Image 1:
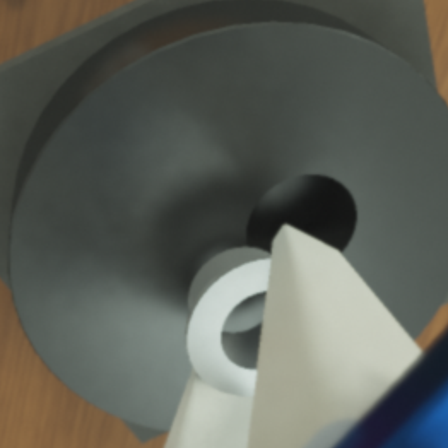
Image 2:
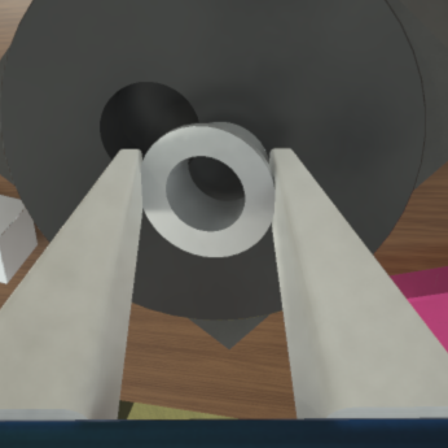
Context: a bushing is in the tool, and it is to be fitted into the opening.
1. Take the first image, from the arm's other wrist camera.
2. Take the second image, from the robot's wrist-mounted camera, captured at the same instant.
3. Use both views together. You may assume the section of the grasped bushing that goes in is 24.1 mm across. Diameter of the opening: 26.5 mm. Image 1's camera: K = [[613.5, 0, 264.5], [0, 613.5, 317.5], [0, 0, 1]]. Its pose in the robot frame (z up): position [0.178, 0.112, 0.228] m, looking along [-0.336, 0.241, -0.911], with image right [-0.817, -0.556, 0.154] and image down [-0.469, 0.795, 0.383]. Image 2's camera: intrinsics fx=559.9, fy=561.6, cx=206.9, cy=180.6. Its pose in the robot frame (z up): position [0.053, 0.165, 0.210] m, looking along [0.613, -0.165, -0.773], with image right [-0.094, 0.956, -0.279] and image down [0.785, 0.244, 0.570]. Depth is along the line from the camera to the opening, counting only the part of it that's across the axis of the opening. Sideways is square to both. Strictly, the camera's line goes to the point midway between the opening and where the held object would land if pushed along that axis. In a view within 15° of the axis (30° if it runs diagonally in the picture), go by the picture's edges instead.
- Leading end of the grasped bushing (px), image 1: (239, 296)
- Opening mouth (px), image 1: (302, 228)
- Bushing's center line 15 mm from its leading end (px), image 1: (260, 326)
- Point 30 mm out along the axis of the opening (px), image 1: (351, 307)
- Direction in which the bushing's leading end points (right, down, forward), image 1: [-0.33, -0.46, 0.82]
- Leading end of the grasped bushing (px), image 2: (223, 167)
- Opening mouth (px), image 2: (149, 132)
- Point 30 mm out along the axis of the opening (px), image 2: (123, 176)
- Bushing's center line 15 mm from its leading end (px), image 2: (207, 191)
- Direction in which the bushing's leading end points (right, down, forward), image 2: [0.27, -0.39, 0.88]
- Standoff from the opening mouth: 4 mm
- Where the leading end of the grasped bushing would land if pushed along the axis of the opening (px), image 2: (224, 161)
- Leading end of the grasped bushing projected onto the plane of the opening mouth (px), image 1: (235, 286)
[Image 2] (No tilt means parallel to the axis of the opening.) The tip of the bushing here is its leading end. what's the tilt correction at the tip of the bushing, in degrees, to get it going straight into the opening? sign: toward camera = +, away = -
-4.4°
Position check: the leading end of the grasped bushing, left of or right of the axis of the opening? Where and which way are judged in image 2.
Right
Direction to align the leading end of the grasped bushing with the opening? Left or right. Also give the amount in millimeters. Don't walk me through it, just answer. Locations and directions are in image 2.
Left, 21 mm
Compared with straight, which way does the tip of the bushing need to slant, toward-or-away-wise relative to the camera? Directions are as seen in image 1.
Toward the camera
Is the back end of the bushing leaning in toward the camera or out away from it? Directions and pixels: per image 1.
toward
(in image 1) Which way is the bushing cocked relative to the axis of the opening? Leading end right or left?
Left
